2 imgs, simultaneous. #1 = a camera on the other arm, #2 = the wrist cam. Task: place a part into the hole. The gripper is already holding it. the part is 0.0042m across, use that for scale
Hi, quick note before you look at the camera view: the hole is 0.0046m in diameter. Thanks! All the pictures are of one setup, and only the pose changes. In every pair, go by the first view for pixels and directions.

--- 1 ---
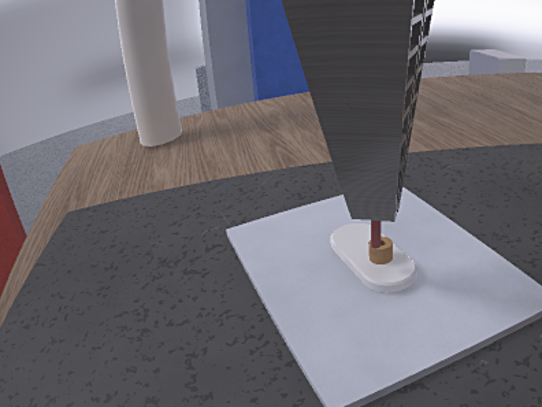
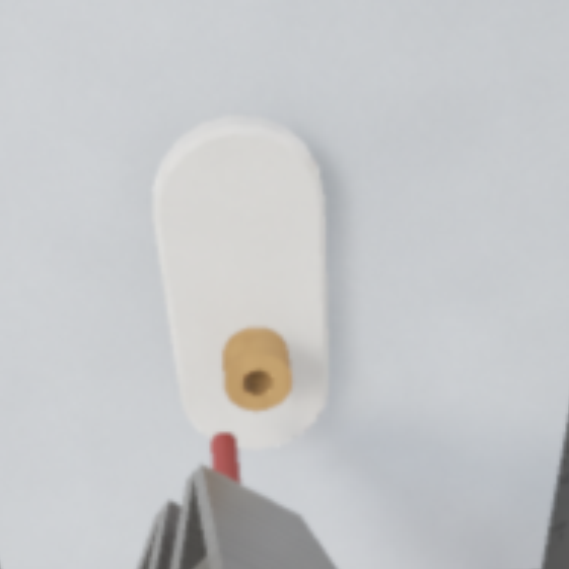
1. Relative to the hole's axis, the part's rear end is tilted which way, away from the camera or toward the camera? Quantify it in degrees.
2° toward
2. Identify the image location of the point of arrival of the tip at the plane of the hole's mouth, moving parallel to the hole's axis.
(376, 254)
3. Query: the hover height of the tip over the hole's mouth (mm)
4.1

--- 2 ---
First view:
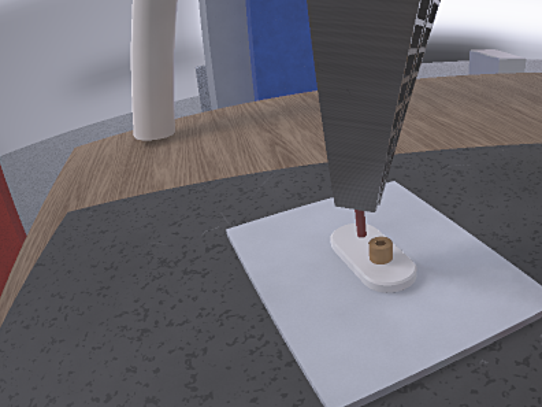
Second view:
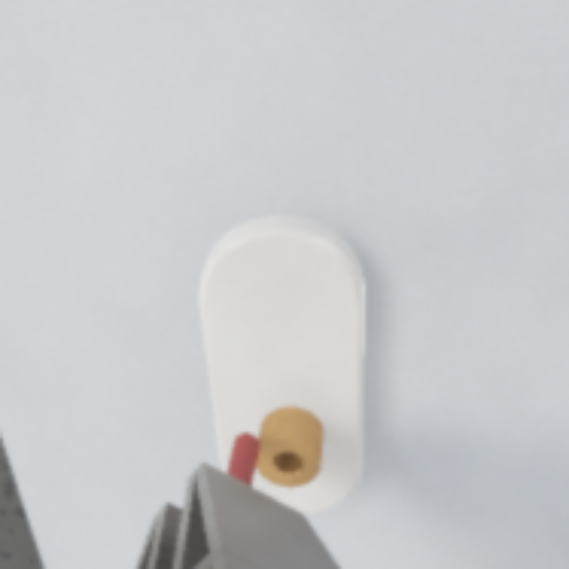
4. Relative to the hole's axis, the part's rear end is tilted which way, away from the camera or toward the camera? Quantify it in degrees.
1° away
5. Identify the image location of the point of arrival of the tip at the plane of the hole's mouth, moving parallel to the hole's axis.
(362, 240)
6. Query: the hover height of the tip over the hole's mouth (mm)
2.2
